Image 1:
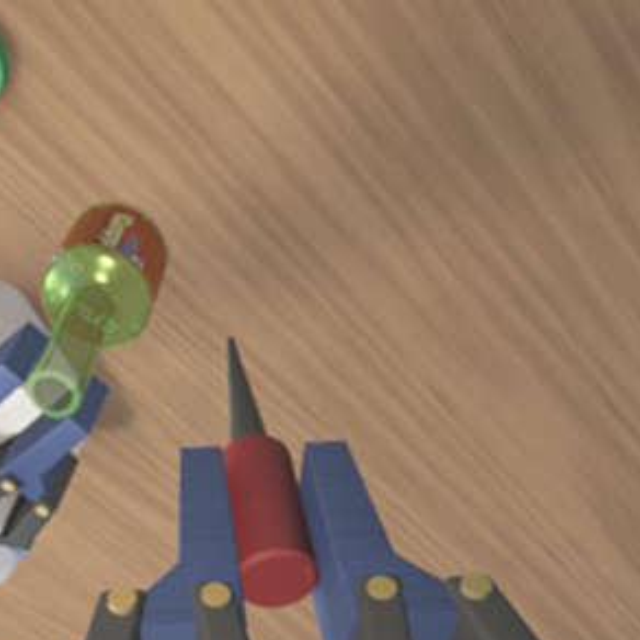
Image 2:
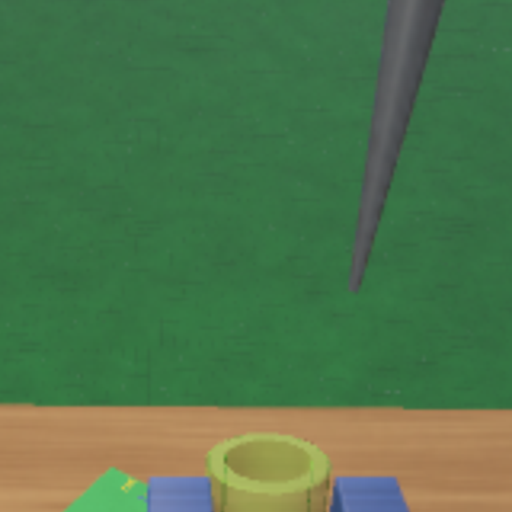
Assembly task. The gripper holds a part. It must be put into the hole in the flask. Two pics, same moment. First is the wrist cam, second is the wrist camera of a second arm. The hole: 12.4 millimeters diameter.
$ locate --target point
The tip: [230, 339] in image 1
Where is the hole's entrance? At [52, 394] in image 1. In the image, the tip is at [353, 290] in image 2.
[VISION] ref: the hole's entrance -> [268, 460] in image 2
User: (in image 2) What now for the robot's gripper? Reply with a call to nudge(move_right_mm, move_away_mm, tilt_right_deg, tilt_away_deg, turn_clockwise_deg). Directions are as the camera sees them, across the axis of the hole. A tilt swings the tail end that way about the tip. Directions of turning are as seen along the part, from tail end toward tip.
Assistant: nudge(-10.7, -57.7, -6, -9, 0)
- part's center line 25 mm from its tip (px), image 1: [240, 392]
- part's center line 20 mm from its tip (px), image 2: [378, 173]
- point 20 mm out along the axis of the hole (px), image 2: [277, 324]
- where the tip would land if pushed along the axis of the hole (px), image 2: [350, 313]
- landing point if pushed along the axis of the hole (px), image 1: [231, 331]
